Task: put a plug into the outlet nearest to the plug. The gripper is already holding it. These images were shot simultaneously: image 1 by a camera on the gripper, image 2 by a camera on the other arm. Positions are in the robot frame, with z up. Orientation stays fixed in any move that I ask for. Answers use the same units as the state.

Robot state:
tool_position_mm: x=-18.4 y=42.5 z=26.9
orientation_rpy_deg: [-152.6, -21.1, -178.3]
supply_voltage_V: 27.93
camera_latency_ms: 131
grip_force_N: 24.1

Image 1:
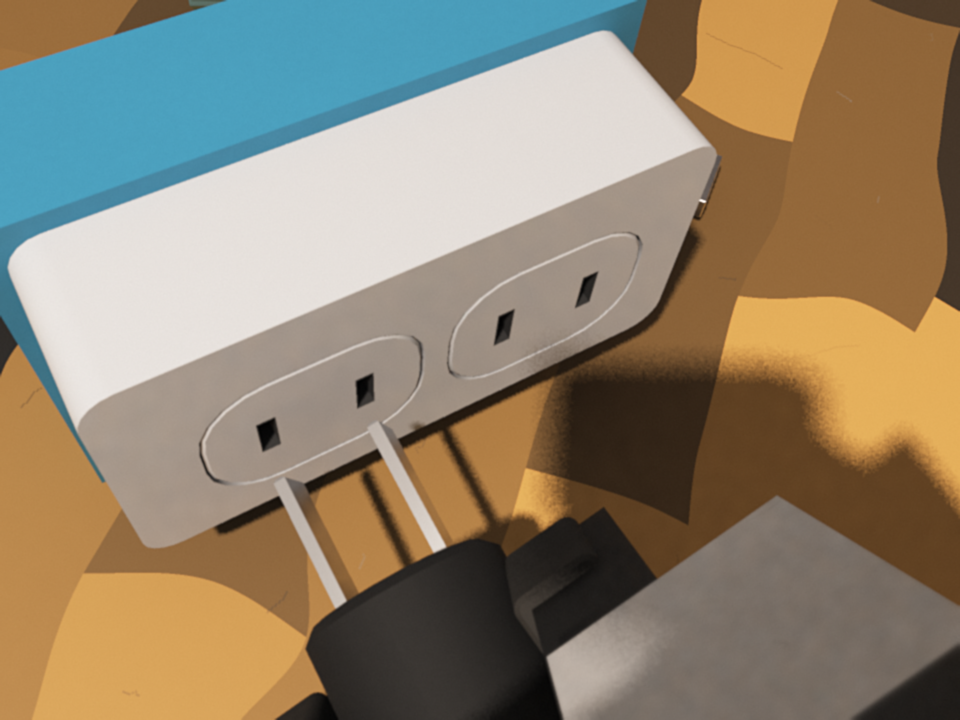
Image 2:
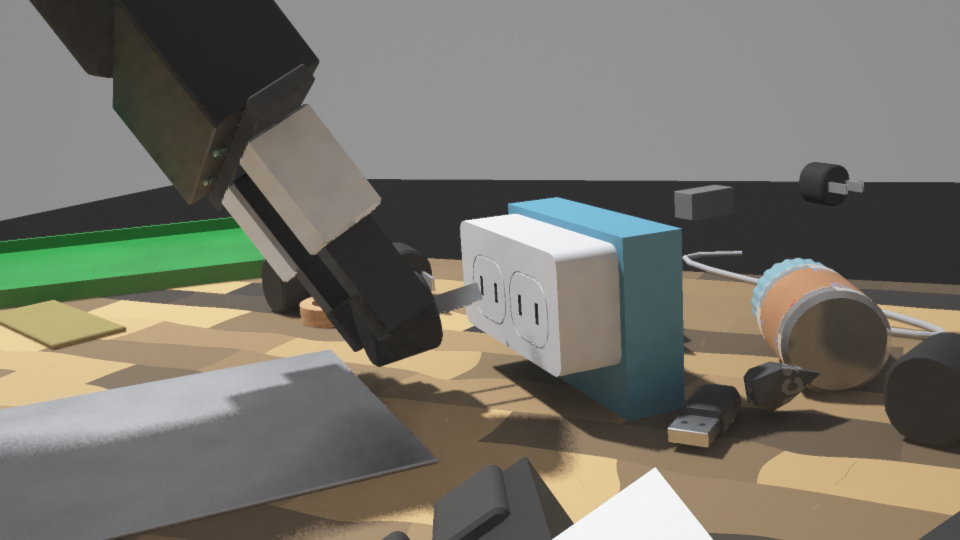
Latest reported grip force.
24.1 N
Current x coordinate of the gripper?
-18.4 mm
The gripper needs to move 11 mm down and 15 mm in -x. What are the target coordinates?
x=-33.4 y=42.5 z=15.9
